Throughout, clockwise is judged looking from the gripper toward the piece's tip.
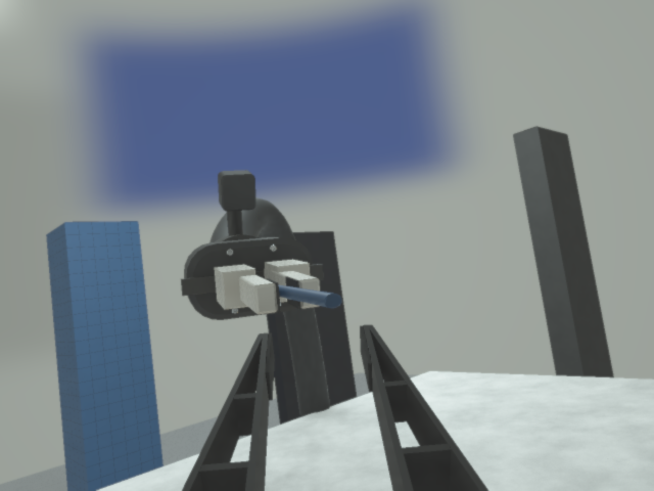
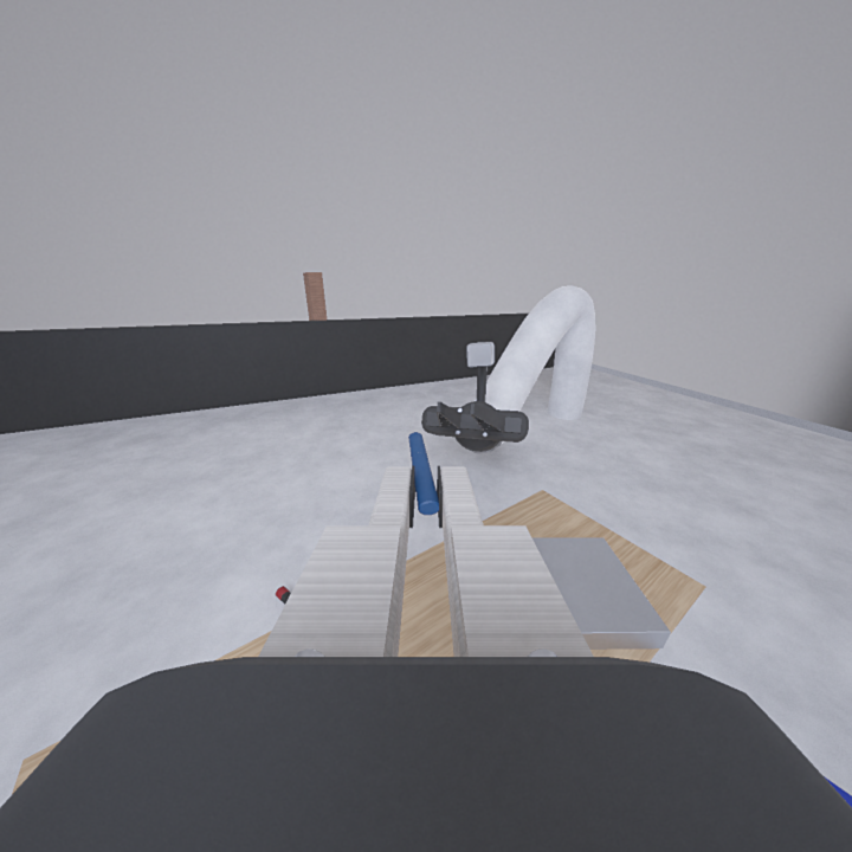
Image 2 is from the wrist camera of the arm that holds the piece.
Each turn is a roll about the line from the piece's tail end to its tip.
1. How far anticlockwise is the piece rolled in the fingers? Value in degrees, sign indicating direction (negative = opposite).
3
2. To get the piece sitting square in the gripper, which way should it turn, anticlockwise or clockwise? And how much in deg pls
clockwise, 3 degrees
